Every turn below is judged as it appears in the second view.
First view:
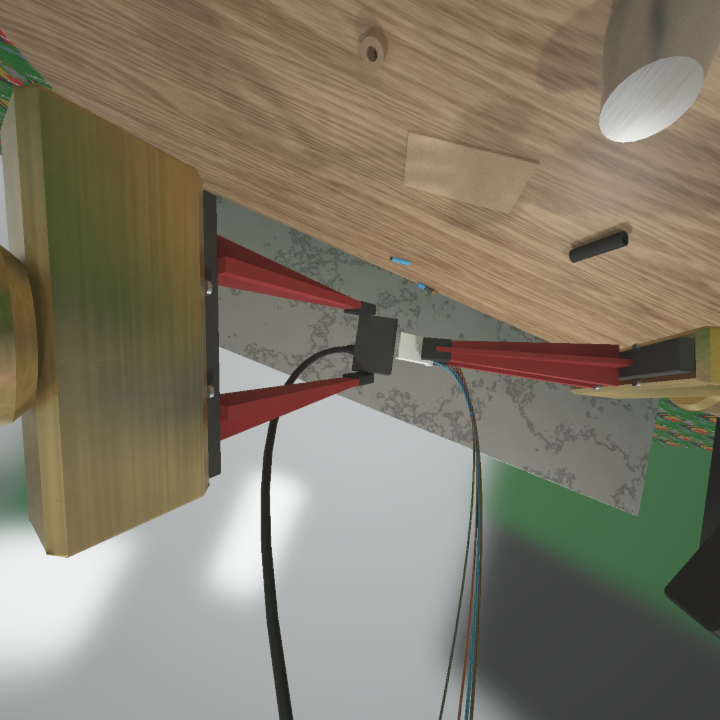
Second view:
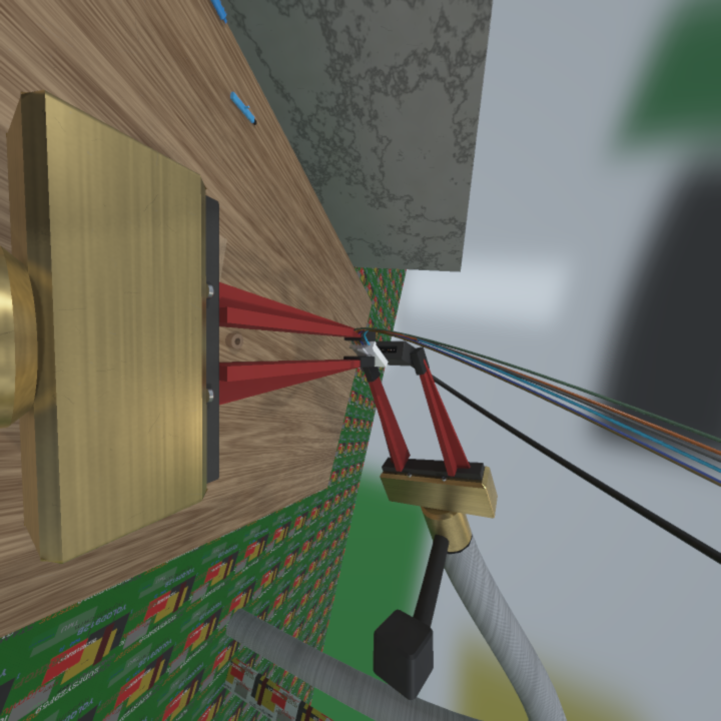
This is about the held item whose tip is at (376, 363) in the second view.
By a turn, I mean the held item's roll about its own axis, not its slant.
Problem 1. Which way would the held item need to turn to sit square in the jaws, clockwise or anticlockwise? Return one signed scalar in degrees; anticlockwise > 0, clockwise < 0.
0
